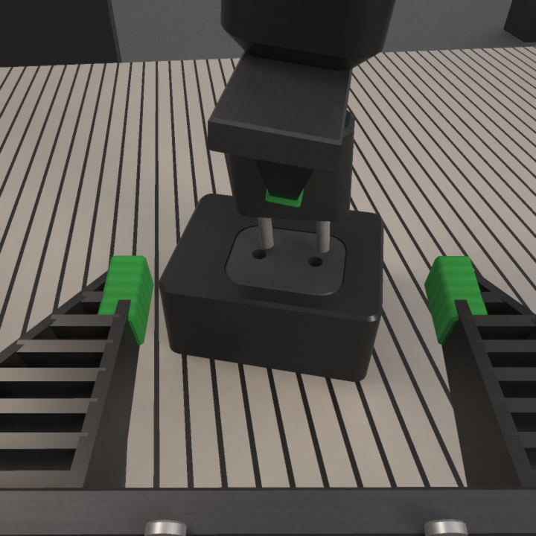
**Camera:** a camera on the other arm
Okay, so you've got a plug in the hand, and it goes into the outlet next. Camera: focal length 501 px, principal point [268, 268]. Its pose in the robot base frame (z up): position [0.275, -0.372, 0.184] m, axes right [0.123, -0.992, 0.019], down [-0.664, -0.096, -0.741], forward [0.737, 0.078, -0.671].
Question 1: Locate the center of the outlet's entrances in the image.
[287, 257]

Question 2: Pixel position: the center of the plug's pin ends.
[294, 247]

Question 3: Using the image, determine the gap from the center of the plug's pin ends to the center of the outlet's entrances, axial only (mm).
2.1

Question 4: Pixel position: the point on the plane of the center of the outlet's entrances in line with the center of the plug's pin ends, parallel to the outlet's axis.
[294, 252]

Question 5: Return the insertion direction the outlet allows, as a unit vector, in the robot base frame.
[0.00, 0.00, -1.00]

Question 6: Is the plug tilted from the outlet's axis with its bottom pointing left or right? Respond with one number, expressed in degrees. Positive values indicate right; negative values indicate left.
5

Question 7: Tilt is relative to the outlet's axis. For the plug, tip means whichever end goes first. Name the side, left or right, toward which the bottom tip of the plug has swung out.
right

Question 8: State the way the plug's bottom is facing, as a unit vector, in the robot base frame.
[0.06, -0.08, -0.99]

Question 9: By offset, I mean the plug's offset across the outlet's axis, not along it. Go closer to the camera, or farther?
Closer.

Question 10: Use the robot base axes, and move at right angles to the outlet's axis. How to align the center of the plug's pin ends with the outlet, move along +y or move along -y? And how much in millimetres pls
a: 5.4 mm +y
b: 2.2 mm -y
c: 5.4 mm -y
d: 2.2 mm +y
d

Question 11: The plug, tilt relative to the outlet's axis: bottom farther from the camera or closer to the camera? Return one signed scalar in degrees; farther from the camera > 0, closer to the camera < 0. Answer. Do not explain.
3

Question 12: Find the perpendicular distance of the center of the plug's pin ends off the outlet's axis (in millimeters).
4.0
